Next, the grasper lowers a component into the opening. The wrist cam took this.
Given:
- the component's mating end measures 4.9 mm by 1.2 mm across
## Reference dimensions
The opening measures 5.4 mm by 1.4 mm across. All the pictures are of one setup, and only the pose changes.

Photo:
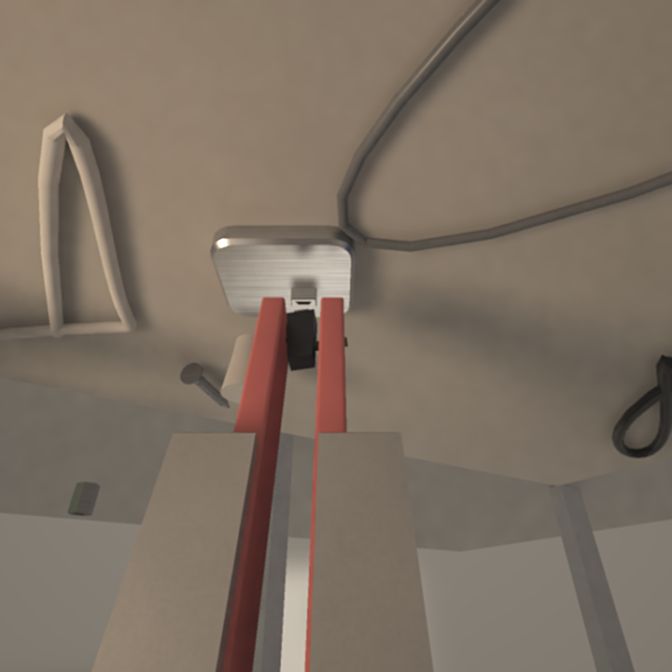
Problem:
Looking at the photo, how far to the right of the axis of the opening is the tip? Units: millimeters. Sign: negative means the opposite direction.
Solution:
-0.5
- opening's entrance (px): [303, 303]
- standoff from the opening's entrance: 7.9 mm

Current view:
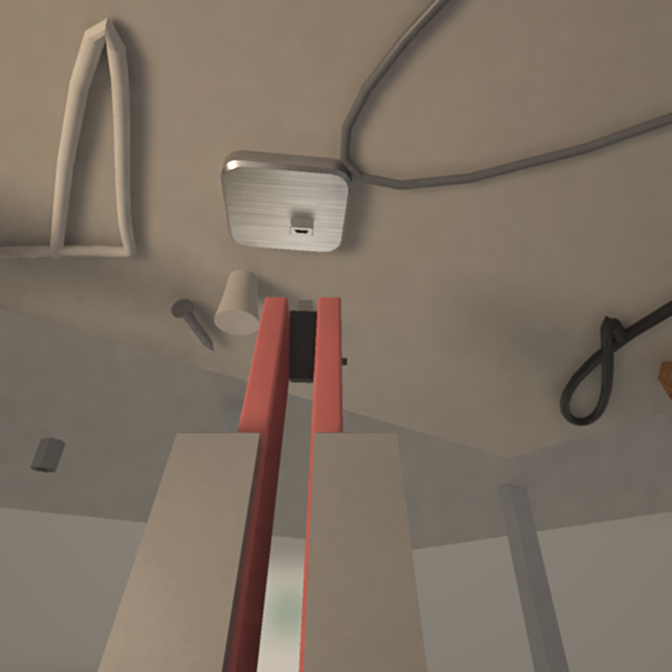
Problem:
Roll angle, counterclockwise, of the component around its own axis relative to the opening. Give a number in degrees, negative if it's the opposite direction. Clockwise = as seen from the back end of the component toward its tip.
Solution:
3
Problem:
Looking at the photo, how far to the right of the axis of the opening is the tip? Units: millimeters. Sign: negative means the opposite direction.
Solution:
2.9
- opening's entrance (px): [301, 231]
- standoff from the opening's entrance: 41.0 mm

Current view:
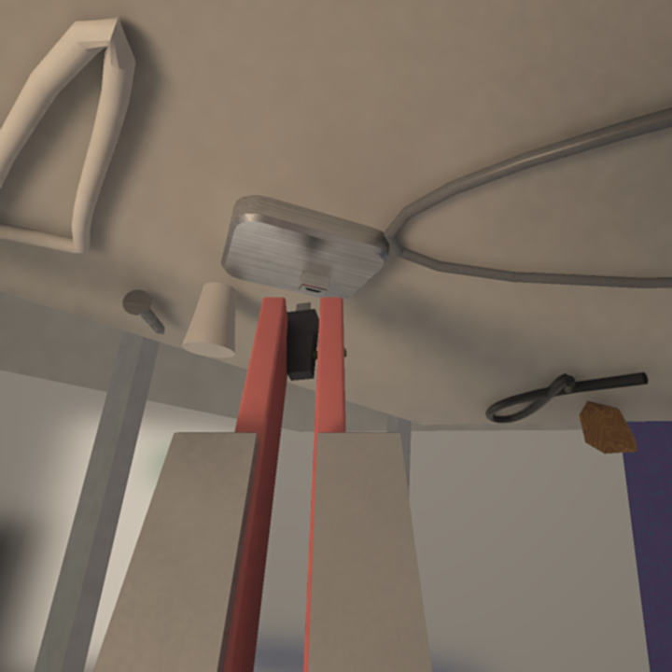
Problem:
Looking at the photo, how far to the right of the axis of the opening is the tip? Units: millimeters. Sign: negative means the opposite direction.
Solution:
-2.5
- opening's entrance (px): [313, 290]
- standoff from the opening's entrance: 4.4 mm

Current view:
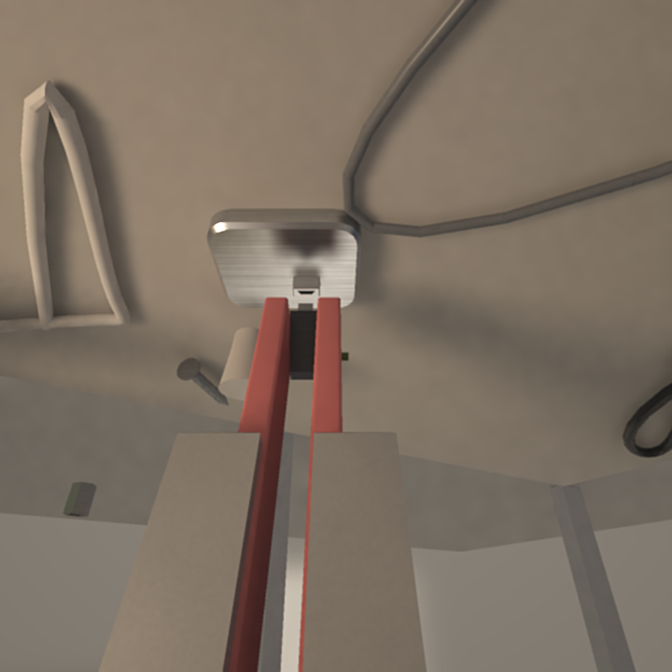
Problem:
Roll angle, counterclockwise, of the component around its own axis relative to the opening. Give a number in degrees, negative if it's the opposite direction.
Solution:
0
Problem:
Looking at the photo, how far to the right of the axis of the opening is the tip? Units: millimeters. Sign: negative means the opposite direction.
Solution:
0.0
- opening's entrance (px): [306, 292]
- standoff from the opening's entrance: 4.9 mm

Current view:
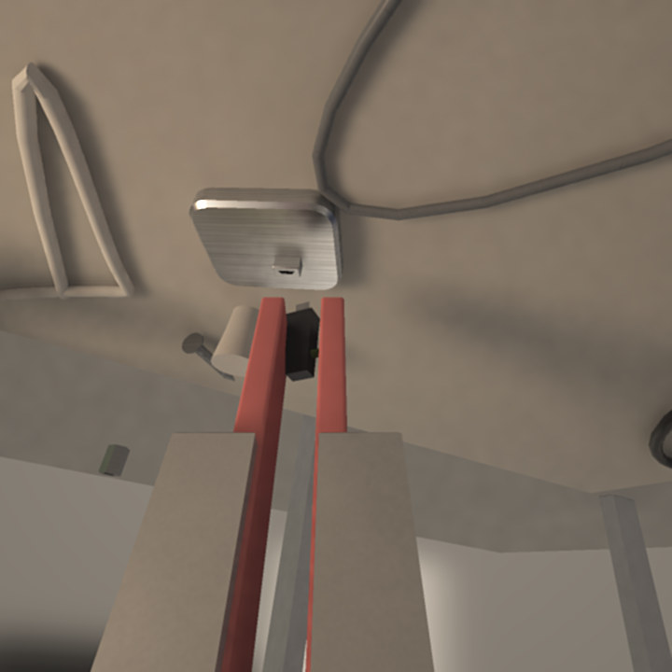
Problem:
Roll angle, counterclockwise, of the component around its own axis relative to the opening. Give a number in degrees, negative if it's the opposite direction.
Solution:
18
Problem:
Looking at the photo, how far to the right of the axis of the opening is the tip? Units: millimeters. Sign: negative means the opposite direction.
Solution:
7.7
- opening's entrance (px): [286, 272]
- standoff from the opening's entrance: 11.6 mm

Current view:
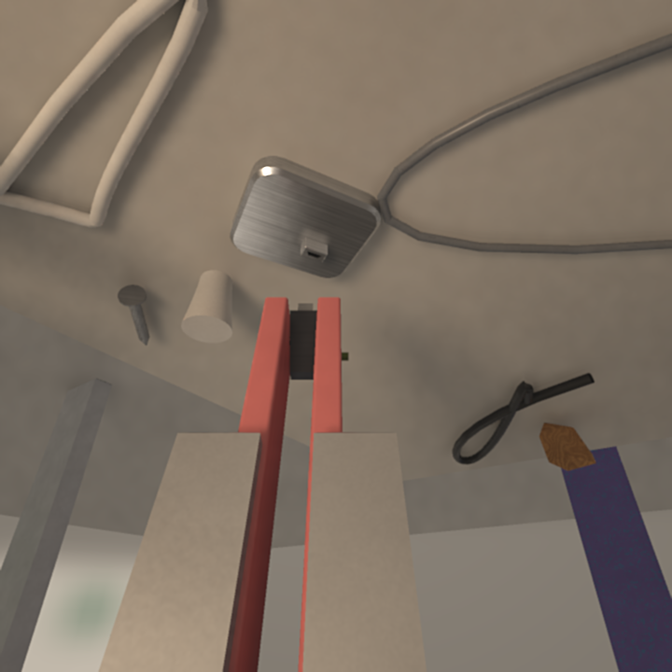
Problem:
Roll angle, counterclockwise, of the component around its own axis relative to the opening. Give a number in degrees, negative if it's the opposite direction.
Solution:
26
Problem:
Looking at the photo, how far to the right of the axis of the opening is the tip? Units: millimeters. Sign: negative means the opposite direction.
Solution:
-2.1
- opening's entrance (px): [313, 255]
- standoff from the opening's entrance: 26.6 mm

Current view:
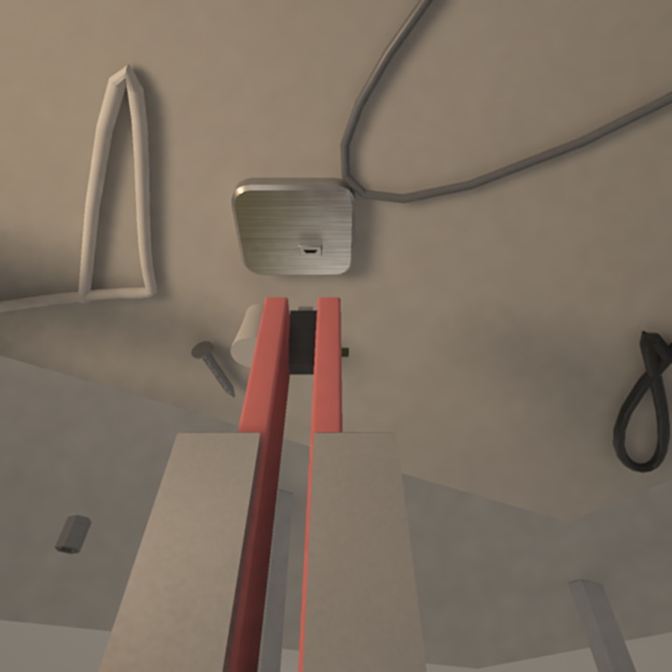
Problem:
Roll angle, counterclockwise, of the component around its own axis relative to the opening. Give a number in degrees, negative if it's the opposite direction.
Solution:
0
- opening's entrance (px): [310, 251]
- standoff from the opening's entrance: 39.2 mm

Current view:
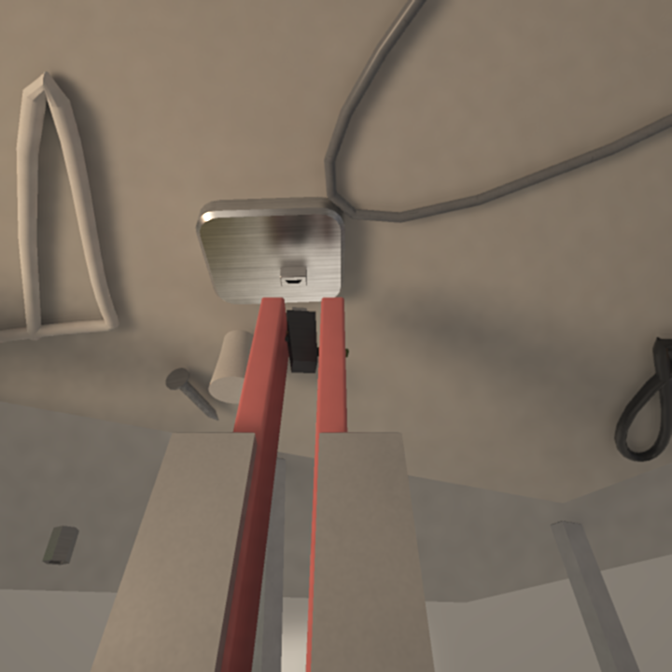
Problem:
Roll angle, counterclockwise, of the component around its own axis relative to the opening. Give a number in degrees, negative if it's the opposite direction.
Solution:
-11
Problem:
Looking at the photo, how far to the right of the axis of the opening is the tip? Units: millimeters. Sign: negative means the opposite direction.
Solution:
1.9
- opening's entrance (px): [293, 281]
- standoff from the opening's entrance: 11.0 mm
